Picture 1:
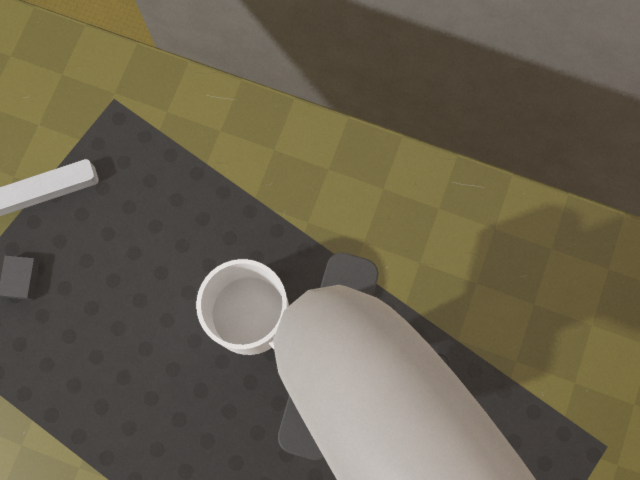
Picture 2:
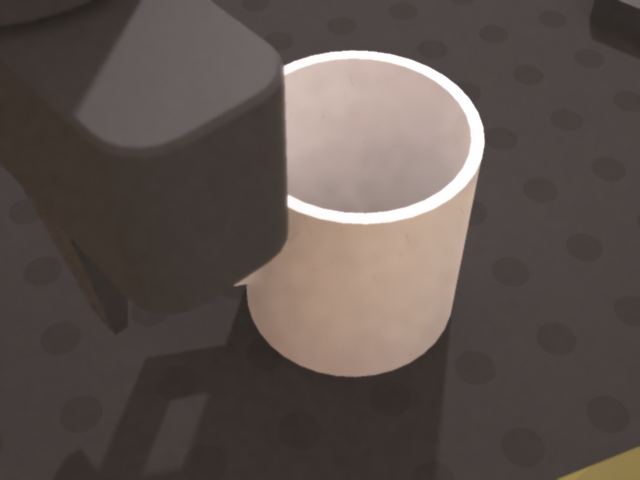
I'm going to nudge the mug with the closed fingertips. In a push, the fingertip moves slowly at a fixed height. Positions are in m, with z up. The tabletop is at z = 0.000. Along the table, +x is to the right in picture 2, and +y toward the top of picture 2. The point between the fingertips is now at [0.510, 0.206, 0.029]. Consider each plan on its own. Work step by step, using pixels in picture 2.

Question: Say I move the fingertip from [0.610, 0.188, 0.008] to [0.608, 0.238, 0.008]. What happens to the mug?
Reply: Center of mass: [335, 231]
Path: [431, 408] to [414, 284]
Looking along the push, its line passes 0.028 m right of the center of mass.
Pushing on the right turns it counterclockwise.
Answer: It slides, and turns counterclockwise by about 35° (seen from above).

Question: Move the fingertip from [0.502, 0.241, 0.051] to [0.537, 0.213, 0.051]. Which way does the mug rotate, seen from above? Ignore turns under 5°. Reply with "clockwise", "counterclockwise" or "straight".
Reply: Center of mass: [335, 231]
Path: [89, 191] to [193, 260]
Looking along the push, its line passes 0.048 m right of the center of mass.
Pushing on the right turns it counterclockwise.
Answer: counterclockwise

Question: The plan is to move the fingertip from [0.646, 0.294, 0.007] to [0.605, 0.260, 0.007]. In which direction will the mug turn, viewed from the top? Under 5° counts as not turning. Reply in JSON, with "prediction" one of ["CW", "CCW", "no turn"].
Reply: Center of mass: [335, 231]
Path: [500, 172] to [400, 237]
The line of the push goes through the center of mass.
That leaves almost no lever to turn it.
Answer: {"prediction": "no turn"}
